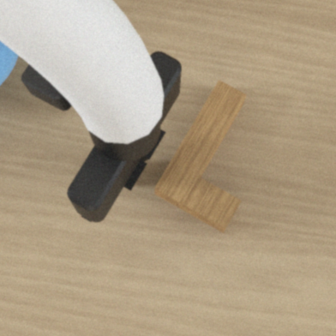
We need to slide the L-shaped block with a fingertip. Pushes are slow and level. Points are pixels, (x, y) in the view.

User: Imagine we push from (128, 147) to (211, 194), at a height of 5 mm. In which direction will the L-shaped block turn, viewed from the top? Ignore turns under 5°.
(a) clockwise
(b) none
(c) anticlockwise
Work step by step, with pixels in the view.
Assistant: In the view, it goes mostly right.
The center of mass is at (203, 160).
The push's line passes below the center of mass.
Pushing right, below the center of mass, turns it counterclockwise.
Answer: c
